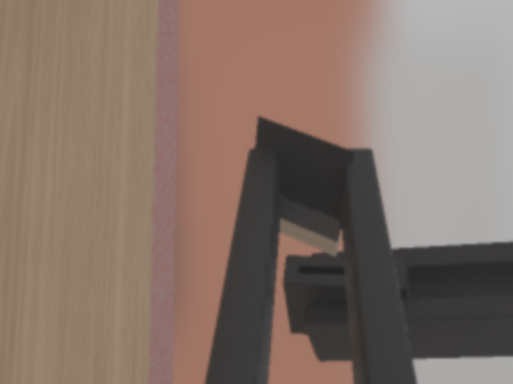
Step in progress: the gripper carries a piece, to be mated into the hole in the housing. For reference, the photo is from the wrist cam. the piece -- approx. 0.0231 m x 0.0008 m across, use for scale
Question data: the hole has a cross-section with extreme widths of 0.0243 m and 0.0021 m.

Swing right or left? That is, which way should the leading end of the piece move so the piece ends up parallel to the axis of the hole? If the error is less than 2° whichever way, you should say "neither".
Right

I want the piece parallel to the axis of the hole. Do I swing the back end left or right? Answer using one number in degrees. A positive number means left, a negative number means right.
+11

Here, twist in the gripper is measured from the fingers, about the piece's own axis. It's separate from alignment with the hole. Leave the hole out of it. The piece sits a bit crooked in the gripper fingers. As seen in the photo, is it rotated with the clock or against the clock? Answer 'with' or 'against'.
with

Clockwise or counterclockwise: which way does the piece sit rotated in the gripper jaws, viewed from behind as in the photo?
Clockwise

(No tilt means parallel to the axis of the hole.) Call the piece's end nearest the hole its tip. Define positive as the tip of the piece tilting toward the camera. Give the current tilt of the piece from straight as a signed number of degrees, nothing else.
13

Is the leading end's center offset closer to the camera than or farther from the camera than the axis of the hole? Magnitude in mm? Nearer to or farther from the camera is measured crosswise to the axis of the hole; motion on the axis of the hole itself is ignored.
3.9 mm closer

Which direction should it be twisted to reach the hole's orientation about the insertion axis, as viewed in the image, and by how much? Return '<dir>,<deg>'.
counterclockwise,24

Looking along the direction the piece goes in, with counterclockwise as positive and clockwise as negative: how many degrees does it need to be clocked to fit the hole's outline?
24°
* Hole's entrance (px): [345, 270]
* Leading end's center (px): [291, 236]
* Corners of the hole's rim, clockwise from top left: [298, 265], [393, 268], [393, 275], [297, 272]
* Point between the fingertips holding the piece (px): [310, 185]
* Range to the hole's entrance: 19.2 cm
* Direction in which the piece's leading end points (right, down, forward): [-0.11, 0.86, 0.50]
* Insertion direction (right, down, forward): [0.07, 0.71, 0.70]
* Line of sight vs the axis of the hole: 35°

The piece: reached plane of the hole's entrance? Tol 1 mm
No
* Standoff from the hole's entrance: 21.0 mm
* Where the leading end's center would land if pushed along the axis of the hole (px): [298, 287]
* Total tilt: 17°
